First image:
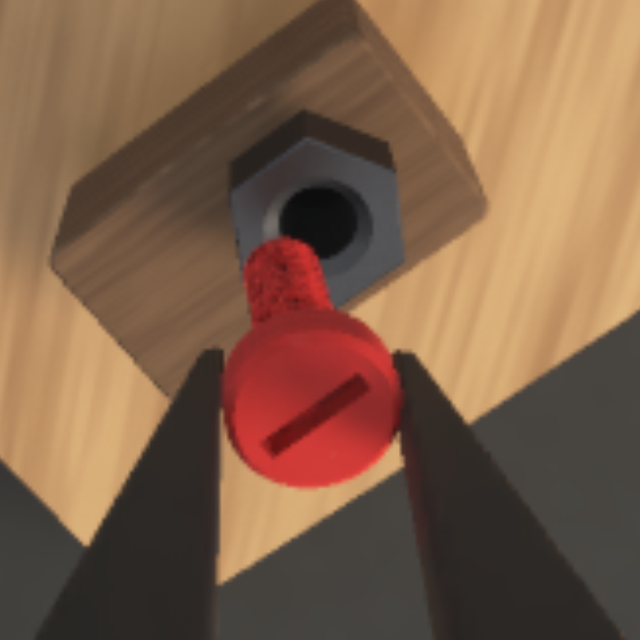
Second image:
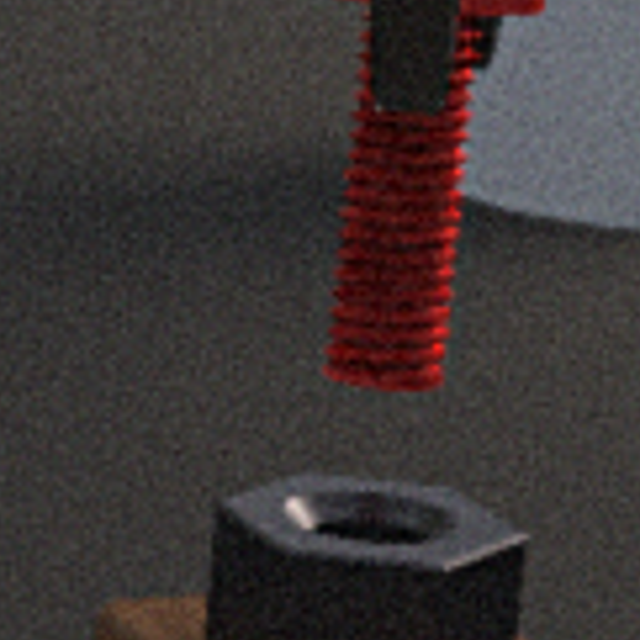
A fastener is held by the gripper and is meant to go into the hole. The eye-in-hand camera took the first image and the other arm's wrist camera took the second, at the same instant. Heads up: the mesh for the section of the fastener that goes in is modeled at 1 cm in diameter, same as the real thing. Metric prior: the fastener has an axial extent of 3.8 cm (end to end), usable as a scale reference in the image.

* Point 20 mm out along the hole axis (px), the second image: (394, 283)
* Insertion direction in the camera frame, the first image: [-0.02, -0.43, 0.90]
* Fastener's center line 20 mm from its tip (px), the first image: (298, 341)
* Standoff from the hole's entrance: 13.2 mm
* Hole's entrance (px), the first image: (318, 228)
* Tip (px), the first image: (281, 272)
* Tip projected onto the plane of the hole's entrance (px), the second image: (366, 535)
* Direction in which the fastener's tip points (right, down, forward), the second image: [-0.10, 0.98, 0.18]
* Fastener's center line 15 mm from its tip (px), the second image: (402, 197)
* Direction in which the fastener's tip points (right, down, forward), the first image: [-0.09, -0.43, 0.90]
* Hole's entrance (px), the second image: (371, 516)
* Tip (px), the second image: (382, 379)
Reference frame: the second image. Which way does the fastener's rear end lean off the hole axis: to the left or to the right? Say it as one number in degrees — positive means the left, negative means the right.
-1
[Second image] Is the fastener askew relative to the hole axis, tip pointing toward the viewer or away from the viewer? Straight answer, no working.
Toward
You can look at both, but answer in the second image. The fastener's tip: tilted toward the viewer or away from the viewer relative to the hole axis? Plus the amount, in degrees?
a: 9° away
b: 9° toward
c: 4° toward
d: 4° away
c
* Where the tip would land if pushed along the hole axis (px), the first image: (279, 233)
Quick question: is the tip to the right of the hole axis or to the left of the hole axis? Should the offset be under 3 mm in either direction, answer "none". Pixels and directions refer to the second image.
none
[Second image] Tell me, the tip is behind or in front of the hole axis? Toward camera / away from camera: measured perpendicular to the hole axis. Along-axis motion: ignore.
In front
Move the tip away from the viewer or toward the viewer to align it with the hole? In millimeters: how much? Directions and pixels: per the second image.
5.2 mm away
